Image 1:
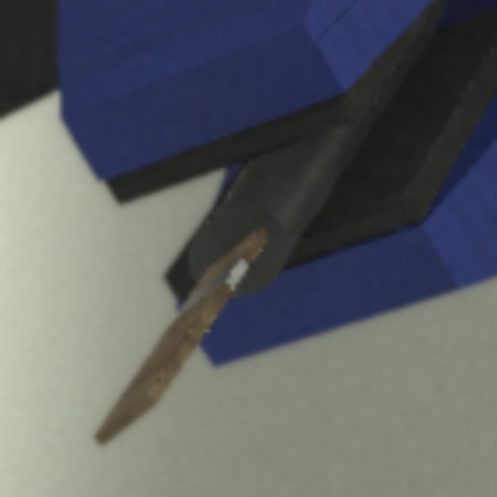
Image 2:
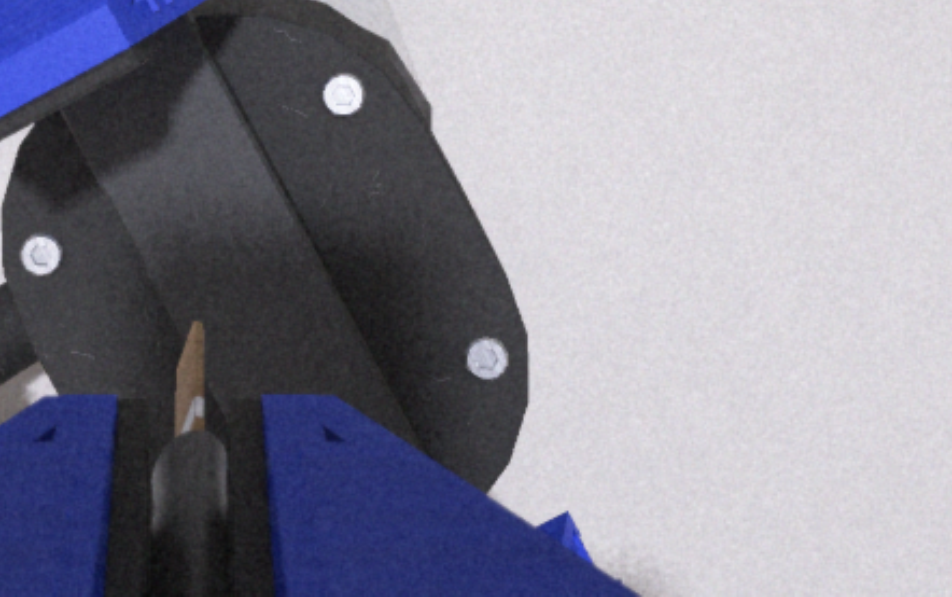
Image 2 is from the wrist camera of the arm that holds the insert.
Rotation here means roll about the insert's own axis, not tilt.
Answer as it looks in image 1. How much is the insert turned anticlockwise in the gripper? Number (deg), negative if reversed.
17

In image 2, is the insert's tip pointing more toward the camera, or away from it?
away
